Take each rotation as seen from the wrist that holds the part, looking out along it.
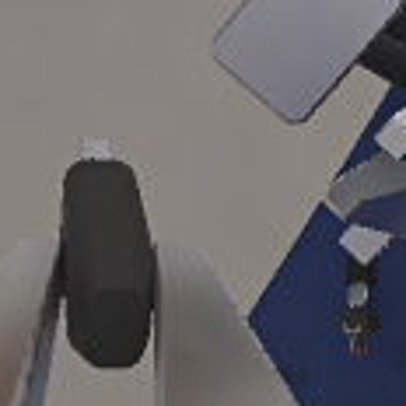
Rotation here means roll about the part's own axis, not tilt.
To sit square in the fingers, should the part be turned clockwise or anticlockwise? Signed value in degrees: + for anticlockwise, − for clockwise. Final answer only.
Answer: 5

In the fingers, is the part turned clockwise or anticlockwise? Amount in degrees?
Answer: Clockwise, 5 deg
